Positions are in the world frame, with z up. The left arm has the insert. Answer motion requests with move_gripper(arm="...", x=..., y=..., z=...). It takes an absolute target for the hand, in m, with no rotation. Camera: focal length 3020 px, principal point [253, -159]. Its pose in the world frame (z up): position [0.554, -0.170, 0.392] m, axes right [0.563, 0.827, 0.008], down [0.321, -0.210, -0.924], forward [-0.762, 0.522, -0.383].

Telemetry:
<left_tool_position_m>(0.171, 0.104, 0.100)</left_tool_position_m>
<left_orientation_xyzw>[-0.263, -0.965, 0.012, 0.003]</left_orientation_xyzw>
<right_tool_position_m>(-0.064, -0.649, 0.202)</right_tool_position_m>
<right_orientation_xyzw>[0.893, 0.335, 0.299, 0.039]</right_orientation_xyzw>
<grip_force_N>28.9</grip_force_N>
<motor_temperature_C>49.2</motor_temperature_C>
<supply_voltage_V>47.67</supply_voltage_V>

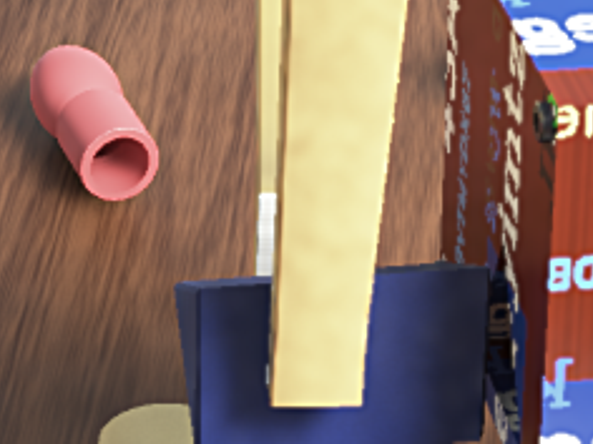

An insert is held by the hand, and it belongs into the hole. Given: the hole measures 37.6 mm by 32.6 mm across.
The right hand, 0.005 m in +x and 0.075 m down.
move_gripper(arm="right", x=-0.059, y=-0.649, z=0.127)
